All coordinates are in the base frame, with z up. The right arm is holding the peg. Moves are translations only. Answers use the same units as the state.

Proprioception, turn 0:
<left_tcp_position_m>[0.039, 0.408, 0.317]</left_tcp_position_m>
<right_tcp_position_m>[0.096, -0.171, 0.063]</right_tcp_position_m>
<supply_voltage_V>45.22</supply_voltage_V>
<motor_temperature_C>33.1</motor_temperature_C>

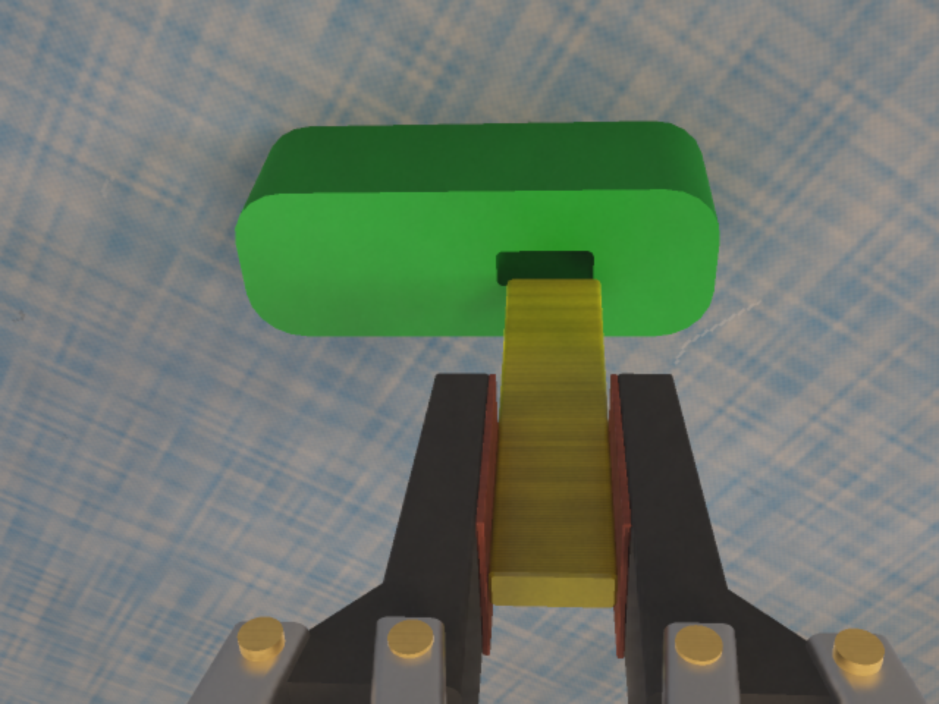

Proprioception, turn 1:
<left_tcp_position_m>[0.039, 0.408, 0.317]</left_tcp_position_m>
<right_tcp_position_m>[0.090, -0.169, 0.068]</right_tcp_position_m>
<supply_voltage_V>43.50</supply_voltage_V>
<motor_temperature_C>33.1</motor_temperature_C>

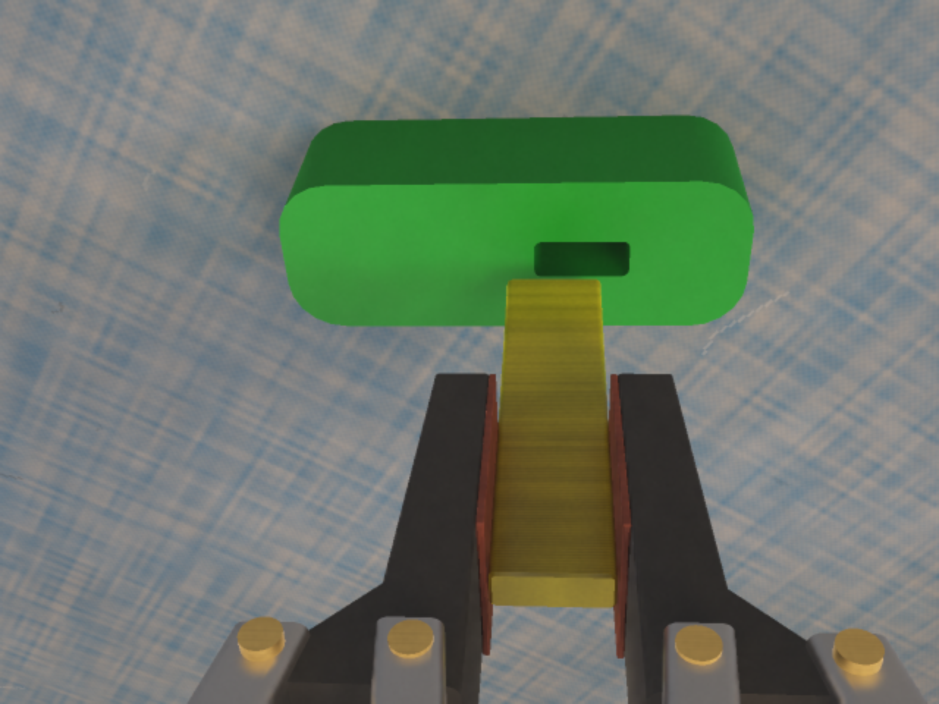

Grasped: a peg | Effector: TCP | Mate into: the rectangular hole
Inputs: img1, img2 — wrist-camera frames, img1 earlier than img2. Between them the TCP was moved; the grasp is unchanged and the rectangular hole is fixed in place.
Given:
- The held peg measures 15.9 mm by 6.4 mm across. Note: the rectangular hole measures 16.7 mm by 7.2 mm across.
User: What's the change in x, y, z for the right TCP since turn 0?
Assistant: [-0.006, 0.002, 0.005]
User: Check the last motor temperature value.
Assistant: 33.1 C
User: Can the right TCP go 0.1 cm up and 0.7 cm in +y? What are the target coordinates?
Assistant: [0.090, -0.162, 0.069]
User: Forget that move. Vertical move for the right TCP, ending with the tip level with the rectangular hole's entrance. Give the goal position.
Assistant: [0.090, -0.169, 0.062]
